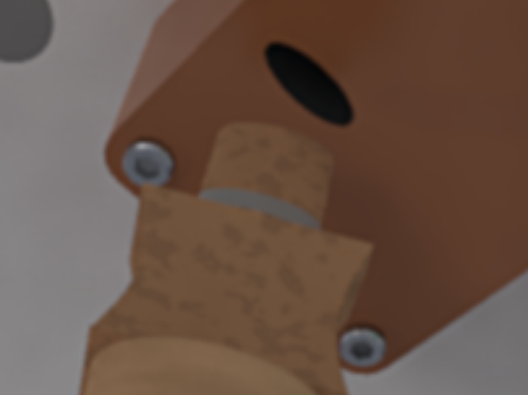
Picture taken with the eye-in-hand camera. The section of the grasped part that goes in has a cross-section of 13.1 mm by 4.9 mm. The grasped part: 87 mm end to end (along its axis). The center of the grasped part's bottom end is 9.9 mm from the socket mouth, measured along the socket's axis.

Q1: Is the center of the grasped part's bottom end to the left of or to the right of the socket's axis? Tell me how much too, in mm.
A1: 2.1 mm left
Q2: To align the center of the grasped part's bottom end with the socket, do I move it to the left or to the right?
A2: right
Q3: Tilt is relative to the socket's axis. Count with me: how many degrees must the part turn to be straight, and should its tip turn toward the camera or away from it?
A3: 2 degrees, away from the camera.
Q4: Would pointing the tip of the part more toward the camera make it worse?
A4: Yes
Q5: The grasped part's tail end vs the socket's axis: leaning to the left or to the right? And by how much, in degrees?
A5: 1 degree left
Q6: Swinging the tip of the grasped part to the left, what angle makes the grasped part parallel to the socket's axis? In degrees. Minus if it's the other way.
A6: 1
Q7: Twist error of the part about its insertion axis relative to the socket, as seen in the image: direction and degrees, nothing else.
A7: counterclockwise 30°
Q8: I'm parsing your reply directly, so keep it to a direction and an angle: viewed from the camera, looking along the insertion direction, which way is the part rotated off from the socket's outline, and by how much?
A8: counterclockwise 30°
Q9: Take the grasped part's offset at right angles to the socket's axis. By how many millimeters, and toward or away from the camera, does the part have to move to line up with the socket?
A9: 2.5 mm toward the camera.
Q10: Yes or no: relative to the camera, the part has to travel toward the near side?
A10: Yes
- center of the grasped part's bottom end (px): [276, 145]
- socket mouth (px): [309, 85]
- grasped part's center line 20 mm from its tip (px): [247, 256]
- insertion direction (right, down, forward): [0.15, -0.72, 0.68]
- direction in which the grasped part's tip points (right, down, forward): [0.18, -0.74, 0.65]
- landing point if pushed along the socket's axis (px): [287, 100]
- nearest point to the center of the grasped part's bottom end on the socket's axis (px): [300, 129]
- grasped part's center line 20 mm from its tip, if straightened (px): [252, 250]
